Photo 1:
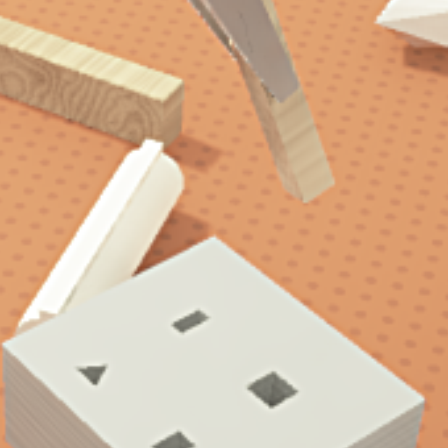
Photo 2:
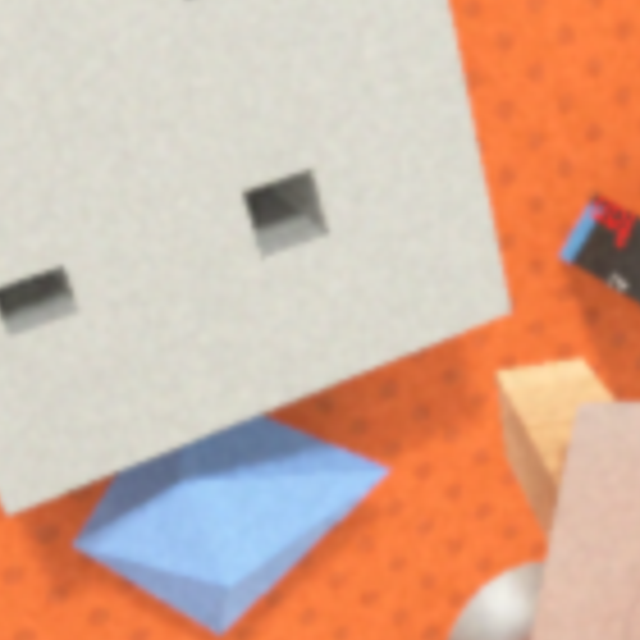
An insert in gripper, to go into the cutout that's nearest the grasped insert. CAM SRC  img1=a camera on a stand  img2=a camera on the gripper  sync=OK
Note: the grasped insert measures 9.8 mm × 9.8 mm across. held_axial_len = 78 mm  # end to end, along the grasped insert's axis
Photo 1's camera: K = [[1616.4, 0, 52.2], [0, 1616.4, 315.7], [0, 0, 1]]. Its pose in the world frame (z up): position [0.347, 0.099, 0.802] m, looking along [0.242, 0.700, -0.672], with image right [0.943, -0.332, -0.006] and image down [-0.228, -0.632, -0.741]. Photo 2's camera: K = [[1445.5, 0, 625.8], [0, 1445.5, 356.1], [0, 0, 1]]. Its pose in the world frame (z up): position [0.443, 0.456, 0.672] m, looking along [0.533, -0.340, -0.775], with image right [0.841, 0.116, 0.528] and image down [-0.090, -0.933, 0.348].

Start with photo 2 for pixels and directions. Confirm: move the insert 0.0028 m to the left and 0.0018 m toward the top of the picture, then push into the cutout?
Not yet. Tilt the insert's rear end 18 degrees to the right and 10 degrees toward the bottom of the picture, pivoting on its tip. Twist it 8 degrees anticlockwise, as seen from its rear end. Then make that move, and slide it straight in.
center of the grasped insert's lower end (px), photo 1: (309, 187)
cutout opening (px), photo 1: (272, 389)
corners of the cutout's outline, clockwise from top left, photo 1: (245, 386), (273, 370), (299, 391), (271, 408)
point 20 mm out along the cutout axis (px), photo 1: (278, 339)
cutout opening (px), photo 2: (287, 214)
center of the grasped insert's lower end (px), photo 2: (543, 406)
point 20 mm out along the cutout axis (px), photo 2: (336, 253)
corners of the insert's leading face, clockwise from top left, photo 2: (494, 371), (581, 358), (590, 440), (505, 454)
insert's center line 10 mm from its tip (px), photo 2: (559, 432)
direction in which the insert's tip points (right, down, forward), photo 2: [-0.22, -0.24, 0.94]
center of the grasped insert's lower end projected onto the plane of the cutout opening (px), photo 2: (305, 222)
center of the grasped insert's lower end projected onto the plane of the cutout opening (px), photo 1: (283, 390)
